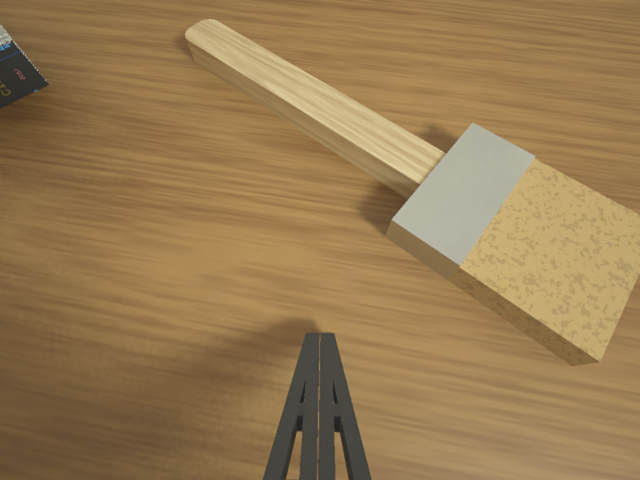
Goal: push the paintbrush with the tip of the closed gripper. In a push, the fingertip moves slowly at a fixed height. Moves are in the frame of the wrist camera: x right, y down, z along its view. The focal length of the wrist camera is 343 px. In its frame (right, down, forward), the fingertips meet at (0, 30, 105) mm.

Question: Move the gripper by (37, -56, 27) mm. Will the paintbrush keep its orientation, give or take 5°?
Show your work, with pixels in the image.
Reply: The push goes from (319, 338) to (417, 174).
In the image, it goes mostly up.
The center of mass is at (421, 173).
The push's line passes through the center of mass.
Pushing up, through the center of mass, slides it with almost no turn.
Answer: Yes

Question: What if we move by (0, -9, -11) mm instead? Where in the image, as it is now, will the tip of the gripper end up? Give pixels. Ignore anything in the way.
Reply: (319, 318)
